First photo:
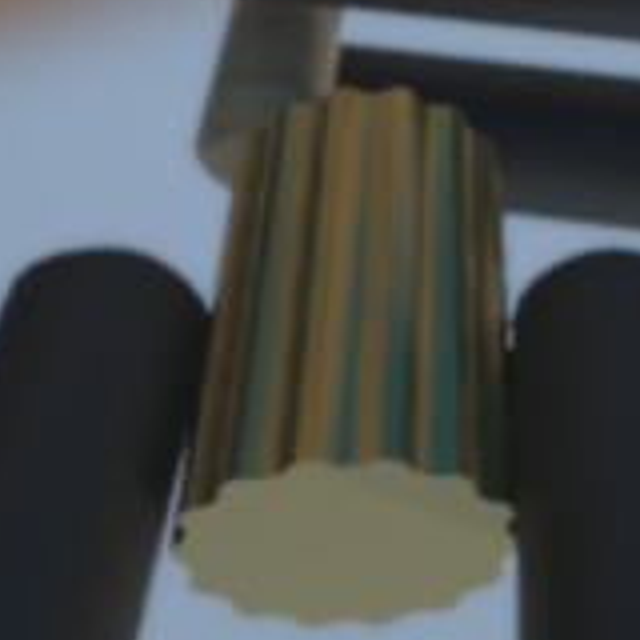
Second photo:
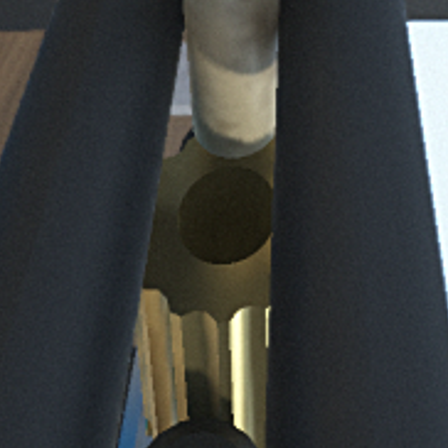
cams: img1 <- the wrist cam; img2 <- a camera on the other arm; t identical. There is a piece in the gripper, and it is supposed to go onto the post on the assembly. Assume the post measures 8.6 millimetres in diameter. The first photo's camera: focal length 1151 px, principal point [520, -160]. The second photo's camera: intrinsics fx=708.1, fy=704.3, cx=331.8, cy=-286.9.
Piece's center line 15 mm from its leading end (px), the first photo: [356, 395]
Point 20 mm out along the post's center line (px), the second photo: [243, 256]
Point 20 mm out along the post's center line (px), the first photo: [190, 469]
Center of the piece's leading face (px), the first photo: [369, 178]
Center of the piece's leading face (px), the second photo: [228, 212]
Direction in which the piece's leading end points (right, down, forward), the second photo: [0.02, -0.95, -0.32]
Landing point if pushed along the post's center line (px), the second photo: [227, 203]
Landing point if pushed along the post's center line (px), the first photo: [370, 164]
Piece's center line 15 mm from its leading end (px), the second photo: [232, 323]
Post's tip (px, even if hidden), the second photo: [237, 124]
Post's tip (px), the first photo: [254, 166]

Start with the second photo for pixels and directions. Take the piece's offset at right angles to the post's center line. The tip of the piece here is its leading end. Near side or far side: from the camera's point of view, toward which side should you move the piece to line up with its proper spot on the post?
Far side

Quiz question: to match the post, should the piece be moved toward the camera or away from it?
Away from it
